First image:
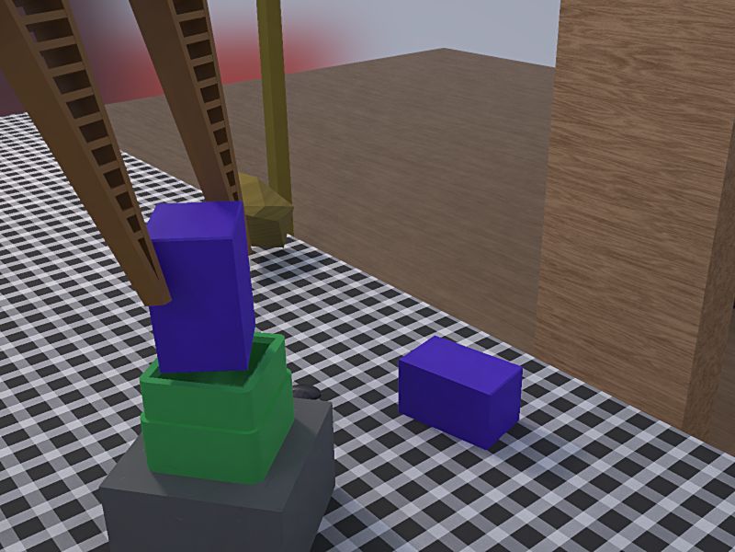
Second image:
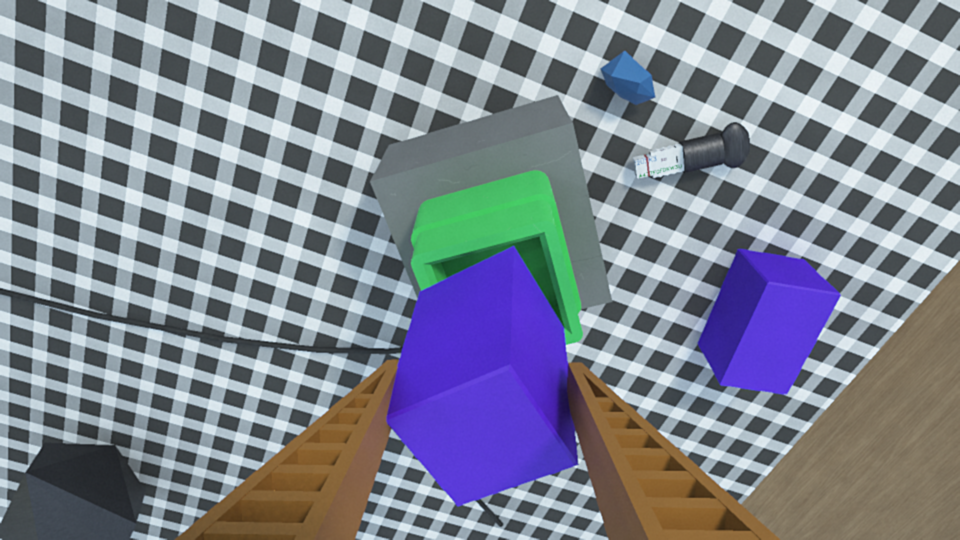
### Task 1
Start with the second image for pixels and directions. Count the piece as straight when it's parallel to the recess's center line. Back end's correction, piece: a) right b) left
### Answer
a

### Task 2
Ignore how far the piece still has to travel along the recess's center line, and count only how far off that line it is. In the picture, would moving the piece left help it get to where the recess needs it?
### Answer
No

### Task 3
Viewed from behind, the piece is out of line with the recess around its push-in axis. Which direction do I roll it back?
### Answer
Clockwise

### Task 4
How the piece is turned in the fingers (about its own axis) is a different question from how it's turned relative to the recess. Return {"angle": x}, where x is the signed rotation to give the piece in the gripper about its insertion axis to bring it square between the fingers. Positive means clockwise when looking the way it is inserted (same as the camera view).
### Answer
{"angle": 30.6}

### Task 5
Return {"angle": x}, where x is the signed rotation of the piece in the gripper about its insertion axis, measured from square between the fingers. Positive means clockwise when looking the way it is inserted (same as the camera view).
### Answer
{"angle": -30.6}
